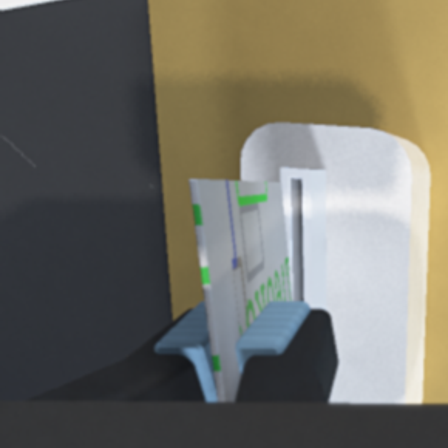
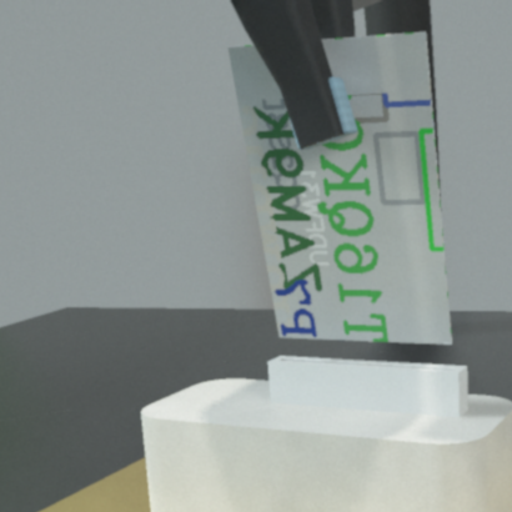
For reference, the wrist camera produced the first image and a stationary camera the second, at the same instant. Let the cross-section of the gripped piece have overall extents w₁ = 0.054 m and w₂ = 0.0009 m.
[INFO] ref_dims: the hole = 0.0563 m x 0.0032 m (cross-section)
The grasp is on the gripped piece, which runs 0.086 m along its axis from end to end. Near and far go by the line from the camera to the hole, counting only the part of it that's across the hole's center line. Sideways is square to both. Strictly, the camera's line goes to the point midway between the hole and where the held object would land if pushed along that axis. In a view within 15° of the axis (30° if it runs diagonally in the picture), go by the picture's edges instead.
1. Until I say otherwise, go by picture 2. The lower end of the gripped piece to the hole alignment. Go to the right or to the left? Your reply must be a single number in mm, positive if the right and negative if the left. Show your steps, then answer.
Tip at [363, 340], hole at [364, 363]
Gap along the axis ≈ 7.1 mm
Pushed straight in, it lands at [364, 364]
Its miss has a component of 0.4 px to the left
Scale that way ≈ 3.35 px/mm
Offset = 0.4 / 3.35 = 0.1 mm
=> 0.1
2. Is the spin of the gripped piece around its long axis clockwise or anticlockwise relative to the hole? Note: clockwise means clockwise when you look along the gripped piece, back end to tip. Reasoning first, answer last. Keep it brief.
Across its tip, its midline runs from [284, 337] to [447, 344]
Matched to the hole, that would run from [286, 334] to [445, 346]
So it's rolled about 4° anticlockwise
=> anticlockwise
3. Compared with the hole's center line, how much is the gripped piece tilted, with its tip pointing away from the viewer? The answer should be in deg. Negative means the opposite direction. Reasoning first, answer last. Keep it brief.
If it were straight, the gripped piece would be seen about 78° from end-on
It's seen about 64° from end-on
Its back end leans 78 - 64 = 14° toward the viewer, so its tip points away from the viewer
=> 14
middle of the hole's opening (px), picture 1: [297, 280]
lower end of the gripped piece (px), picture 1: [289, 285]
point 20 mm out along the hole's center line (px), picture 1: [268, 294]
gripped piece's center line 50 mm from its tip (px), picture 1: [261, 329]
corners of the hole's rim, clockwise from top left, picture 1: [289, 177], [301, 178], [305, 374], [294, 374]
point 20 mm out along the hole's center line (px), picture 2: [361, 297]
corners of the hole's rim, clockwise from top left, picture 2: [278, 360], [283, 358], [456, 367], [452, 370]
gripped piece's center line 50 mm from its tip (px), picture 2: [341, 176]
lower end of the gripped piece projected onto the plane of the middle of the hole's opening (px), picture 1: [298, 280]
